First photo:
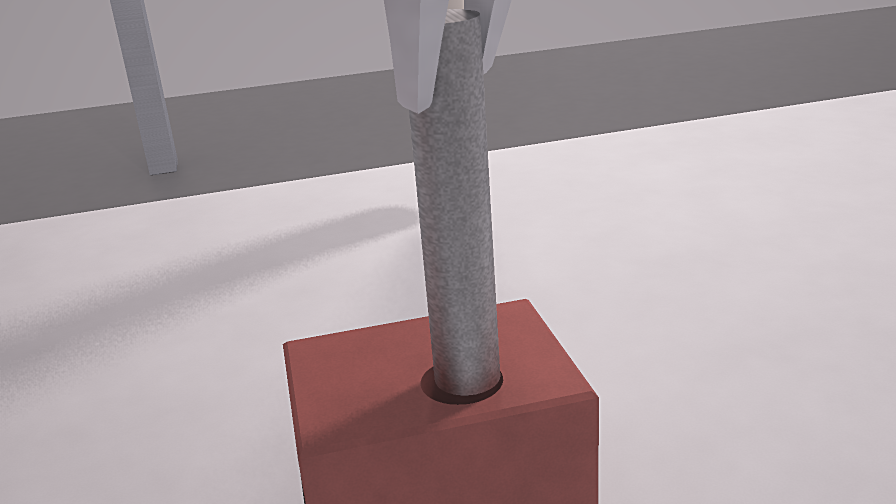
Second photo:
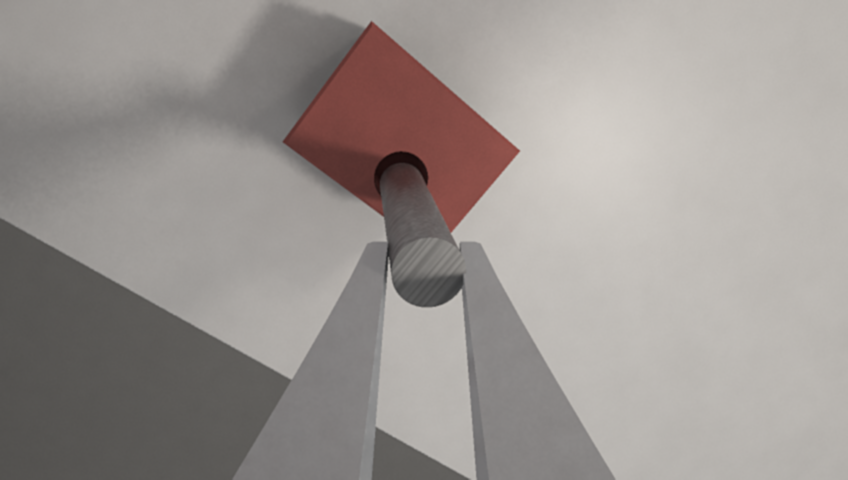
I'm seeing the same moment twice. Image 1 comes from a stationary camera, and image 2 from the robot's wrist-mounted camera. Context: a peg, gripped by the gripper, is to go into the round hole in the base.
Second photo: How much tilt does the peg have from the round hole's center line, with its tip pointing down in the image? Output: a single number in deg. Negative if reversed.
0

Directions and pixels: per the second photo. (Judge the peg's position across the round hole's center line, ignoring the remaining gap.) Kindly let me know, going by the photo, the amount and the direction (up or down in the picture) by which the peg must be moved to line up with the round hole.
Up, 2.4 mm
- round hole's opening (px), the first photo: (461, 380)
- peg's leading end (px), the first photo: (467, 376)
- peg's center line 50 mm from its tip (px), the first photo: (456, 228)
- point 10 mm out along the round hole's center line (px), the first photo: (459, 353)
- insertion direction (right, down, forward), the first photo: [0.07, 0.90, 0.42]
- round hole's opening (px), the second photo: (401, 178)
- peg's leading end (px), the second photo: (401, 184)
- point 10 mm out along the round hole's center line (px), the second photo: (402, 183)
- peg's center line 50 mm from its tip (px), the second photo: (410, 213)
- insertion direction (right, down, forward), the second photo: [-0.12, -0.32, 0.94]
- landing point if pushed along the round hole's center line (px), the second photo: (401, 183)
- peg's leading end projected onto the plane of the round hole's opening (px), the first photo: (467, 382)
